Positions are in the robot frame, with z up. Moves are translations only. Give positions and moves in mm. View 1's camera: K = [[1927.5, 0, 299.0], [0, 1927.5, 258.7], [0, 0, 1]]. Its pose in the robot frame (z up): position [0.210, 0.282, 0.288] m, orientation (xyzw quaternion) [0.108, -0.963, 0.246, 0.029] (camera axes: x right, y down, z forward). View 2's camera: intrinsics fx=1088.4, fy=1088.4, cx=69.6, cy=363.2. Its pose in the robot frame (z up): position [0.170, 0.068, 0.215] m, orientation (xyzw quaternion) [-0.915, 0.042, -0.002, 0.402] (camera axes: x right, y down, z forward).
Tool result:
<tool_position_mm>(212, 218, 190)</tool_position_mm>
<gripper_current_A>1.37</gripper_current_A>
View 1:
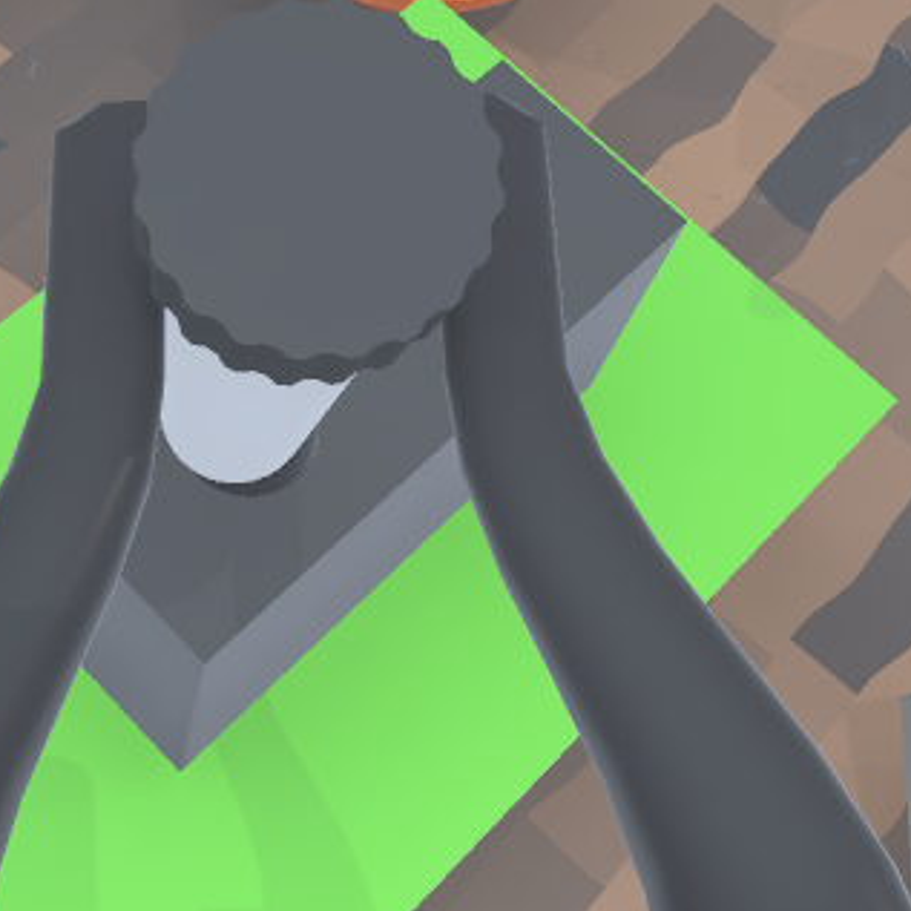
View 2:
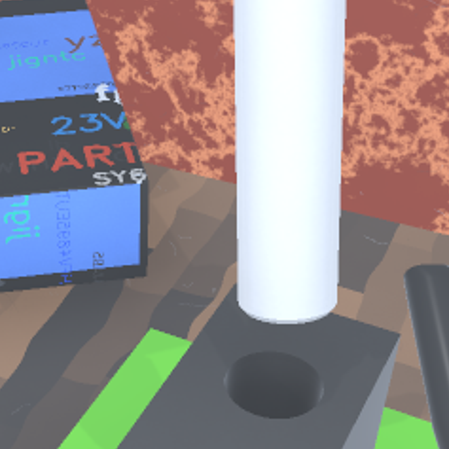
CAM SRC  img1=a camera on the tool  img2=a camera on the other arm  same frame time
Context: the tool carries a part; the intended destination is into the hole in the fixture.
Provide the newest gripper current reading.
1.37 A

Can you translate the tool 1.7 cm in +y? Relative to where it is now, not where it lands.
(0, 17, 0)

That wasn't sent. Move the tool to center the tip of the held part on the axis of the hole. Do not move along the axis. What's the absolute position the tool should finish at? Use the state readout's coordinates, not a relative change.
(210, 214, 190)
